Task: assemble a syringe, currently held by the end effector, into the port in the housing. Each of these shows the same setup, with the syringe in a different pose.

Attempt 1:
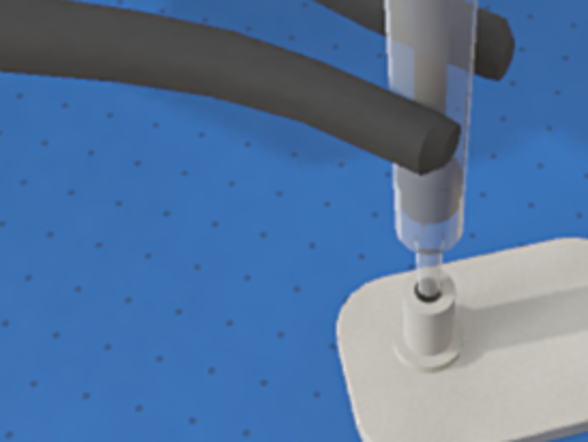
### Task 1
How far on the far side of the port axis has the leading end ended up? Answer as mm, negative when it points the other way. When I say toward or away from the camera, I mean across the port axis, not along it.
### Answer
0

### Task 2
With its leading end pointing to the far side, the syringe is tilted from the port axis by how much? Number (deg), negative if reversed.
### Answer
0.0

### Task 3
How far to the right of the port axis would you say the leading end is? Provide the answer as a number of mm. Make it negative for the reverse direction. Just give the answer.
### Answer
0

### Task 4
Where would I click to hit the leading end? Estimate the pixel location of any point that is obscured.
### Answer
(428, 286)

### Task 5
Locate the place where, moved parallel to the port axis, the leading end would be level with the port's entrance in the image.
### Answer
(428, 290)

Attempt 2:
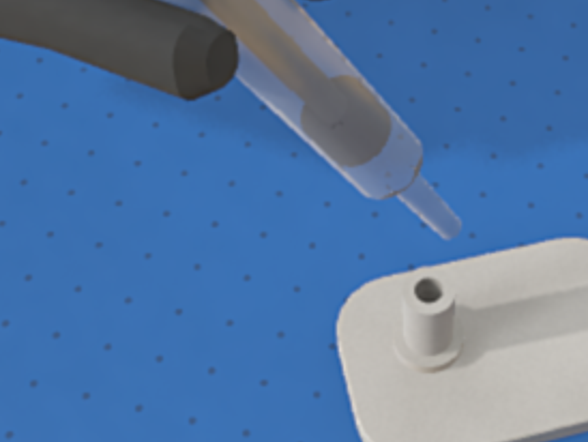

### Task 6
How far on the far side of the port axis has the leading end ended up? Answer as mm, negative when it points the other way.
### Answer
-3

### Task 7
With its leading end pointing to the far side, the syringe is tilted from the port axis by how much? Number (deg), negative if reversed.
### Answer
4.3

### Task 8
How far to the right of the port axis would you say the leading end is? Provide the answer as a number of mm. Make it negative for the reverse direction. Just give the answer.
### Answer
3

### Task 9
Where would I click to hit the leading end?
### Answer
(450, 228)

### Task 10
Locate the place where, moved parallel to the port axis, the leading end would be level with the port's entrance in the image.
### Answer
(447, 305)

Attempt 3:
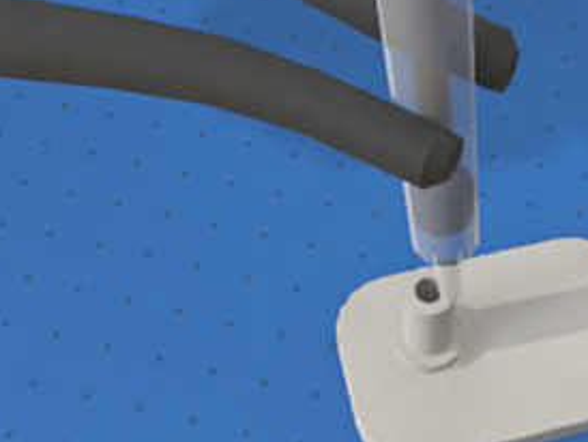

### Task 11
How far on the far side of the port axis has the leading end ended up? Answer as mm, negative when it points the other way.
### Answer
-2

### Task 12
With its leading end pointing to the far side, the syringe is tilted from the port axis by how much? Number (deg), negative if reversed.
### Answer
0.5

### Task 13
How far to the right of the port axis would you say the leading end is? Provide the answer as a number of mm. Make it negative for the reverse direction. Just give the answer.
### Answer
4

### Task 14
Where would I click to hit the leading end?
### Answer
(450, 296)

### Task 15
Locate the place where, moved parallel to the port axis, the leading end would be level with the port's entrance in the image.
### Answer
(450, 300)

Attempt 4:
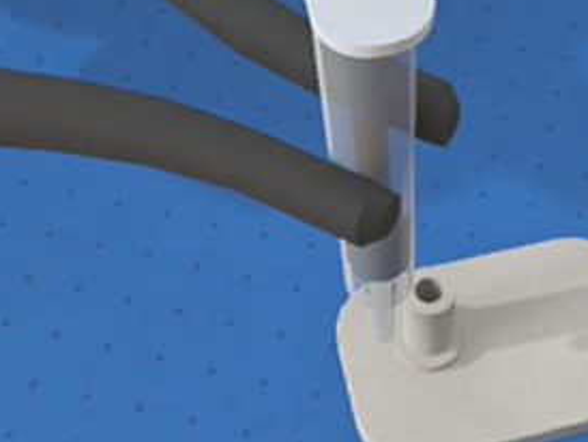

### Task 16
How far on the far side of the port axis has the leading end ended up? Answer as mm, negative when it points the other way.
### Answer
-8

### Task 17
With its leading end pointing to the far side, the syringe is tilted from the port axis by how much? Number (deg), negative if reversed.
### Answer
1.1

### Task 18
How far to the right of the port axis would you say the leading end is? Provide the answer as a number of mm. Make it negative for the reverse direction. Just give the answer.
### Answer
-8

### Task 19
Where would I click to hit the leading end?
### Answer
(383, 333)

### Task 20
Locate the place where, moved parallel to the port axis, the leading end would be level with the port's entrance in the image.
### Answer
(383, 335)

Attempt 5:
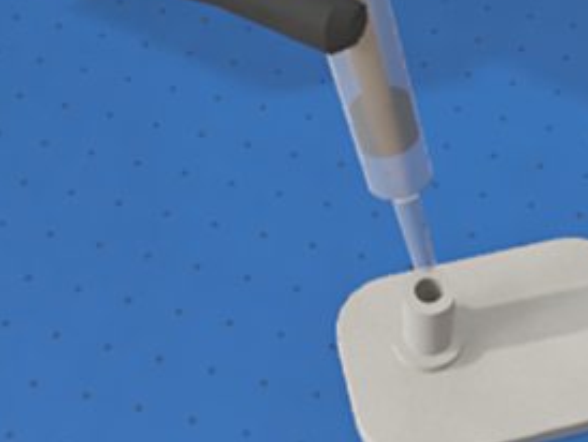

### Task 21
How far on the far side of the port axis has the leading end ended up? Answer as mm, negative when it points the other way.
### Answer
3

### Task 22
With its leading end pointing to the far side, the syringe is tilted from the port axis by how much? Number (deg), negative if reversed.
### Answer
-16.2

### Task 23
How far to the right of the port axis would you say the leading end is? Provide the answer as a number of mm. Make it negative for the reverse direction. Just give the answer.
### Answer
-1

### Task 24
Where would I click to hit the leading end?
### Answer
(425, 266)

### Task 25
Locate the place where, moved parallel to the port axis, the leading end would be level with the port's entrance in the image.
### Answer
(425, 276)
